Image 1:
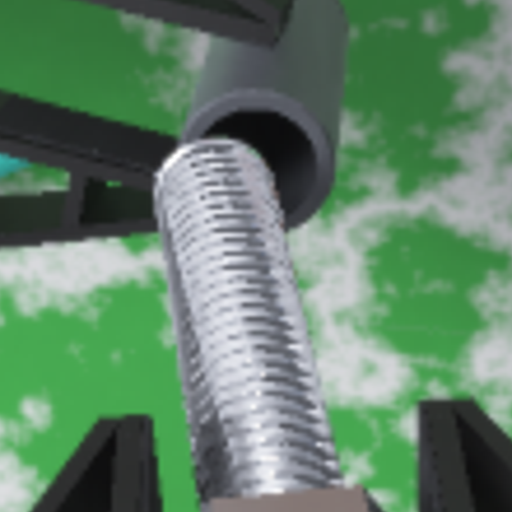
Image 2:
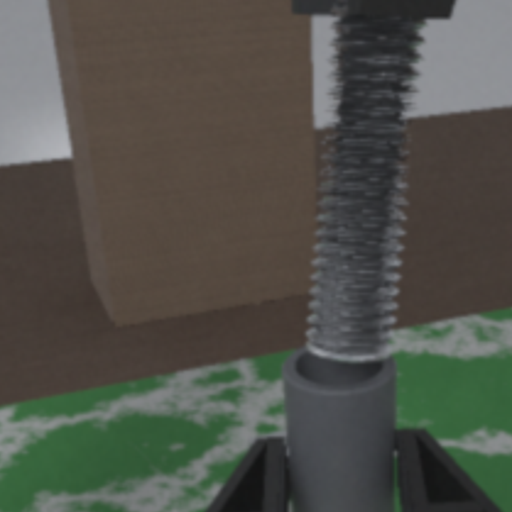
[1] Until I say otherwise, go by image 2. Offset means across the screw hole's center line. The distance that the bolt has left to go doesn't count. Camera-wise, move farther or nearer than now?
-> Farther

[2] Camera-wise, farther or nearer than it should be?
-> Nearer

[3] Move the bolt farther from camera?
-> Yes

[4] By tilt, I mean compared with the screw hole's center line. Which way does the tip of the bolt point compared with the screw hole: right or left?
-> Left

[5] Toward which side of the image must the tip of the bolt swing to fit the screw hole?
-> Right

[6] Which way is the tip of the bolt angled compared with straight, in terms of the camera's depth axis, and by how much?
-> Toward the camera, 14°

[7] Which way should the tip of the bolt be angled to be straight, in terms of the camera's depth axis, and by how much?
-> Away from the camera, 14°

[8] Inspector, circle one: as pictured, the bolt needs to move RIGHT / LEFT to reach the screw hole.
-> Left

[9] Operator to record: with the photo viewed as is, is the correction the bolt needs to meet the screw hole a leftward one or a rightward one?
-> Leftward

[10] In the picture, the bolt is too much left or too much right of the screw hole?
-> Too much right
